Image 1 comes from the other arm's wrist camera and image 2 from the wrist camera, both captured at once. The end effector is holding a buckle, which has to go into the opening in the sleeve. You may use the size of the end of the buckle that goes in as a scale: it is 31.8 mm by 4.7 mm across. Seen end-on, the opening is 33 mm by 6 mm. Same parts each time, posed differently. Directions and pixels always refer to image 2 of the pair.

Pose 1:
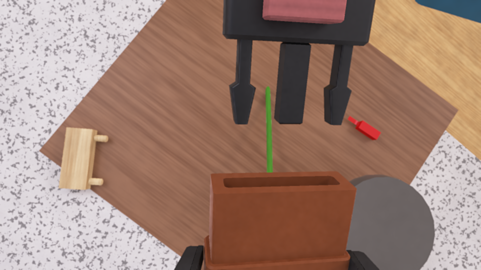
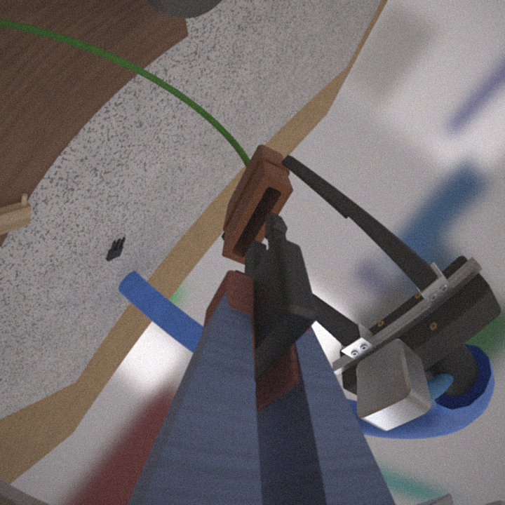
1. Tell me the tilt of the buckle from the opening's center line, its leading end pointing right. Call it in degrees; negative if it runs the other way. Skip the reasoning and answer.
0
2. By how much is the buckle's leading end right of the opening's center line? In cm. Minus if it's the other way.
0.00
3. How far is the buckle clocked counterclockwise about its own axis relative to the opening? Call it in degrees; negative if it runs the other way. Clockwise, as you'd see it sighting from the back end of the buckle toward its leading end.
0
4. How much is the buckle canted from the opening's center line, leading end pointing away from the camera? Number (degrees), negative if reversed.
0
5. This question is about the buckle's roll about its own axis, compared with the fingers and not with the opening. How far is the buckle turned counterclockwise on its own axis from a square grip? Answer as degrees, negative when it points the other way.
0
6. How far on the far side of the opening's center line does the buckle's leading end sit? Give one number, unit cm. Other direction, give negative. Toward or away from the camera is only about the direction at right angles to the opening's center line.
0.00
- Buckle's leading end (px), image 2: (255, 248)
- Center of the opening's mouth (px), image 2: (255, 224)
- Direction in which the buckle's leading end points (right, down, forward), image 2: [-0.02, -0.56, 0.83]

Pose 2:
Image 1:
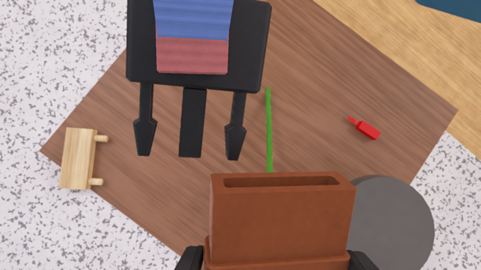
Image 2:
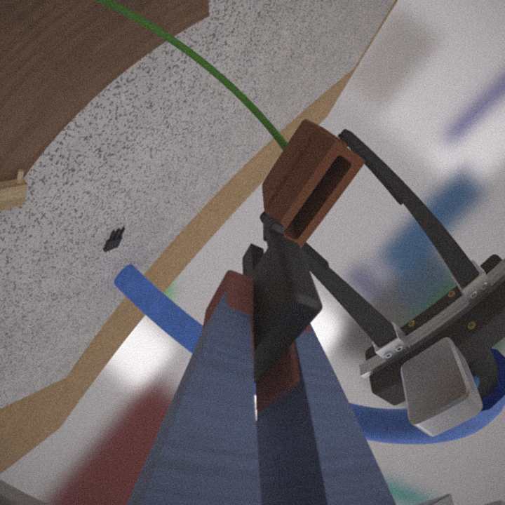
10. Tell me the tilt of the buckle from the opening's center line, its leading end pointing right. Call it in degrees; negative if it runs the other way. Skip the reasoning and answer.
-3
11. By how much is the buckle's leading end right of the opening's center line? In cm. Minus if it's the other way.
-2.47
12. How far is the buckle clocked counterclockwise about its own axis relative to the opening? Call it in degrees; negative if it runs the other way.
2
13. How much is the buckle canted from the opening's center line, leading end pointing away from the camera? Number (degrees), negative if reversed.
3
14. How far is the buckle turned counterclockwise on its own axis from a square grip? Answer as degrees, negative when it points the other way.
-1
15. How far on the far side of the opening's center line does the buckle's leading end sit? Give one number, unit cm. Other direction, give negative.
1.21
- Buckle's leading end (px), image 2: (252, 252)
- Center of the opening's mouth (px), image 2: (316, 199)
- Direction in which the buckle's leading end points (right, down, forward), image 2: [-0.06, -0.51, 0.86]

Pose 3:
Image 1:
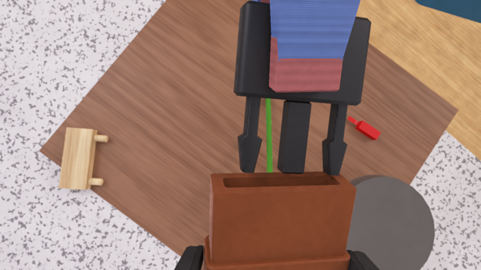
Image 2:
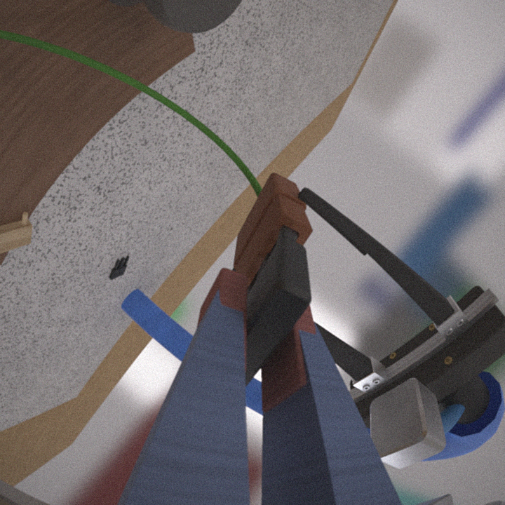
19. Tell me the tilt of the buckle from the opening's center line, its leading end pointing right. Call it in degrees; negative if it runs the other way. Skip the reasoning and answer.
6
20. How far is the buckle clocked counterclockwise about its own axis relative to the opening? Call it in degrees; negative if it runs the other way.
2
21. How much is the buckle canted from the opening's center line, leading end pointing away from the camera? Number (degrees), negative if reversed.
8
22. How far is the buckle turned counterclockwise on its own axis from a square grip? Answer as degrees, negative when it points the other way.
1
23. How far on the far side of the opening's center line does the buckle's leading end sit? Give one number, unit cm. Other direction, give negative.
-0.32
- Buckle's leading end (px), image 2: (269, 262)
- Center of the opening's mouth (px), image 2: (270, 266)
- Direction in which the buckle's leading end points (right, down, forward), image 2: [0.12, -0.40, 0.91]

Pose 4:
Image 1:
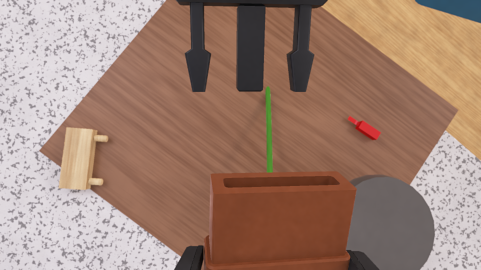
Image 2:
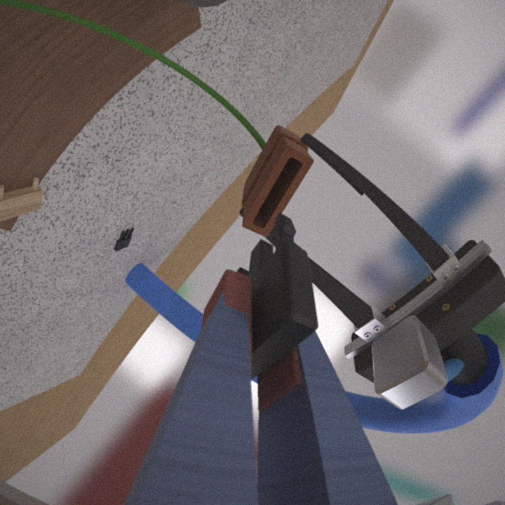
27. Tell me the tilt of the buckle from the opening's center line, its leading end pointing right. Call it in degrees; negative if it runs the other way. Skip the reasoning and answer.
3
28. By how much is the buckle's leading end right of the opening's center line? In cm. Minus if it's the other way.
-0.67
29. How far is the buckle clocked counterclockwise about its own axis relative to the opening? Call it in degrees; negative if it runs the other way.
-4
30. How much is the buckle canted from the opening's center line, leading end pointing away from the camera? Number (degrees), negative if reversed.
-1
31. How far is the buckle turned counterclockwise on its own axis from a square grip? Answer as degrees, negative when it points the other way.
-4
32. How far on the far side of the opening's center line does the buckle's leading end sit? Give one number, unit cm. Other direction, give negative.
0.84
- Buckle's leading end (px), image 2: (262, 247)
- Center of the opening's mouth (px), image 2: (276, 194)
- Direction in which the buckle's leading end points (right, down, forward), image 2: [0.05, -0.58, 0.81]

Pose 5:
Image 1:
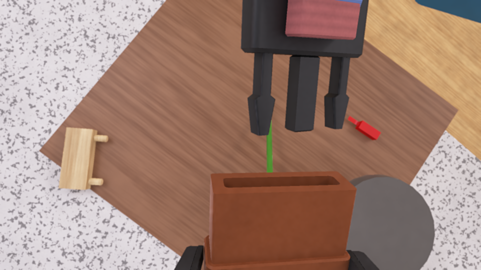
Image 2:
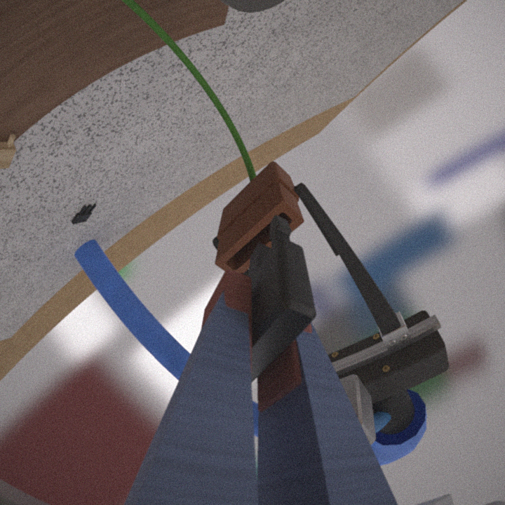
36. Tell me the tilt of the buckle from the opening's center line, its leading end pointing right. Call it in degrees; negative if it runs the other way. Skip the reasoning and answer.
3
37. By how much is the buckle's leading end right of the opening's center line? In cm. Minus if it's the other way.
0.11
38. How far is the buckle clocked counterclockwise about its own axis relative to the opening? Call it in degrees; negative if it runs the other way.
17
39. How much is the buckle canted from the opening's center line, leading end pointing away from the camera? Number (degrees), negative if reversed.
3
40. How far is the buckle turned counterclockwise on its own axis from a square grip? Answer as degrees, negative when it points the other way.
0
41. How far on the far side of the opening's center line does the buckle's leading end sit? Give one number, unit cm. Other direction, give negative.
-0.54
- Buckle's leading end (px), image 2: (260, 251)
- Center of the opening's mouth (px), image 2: (257, 243)
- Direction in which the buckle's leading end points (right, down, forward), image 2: [0.03, -0.53, 0.85]
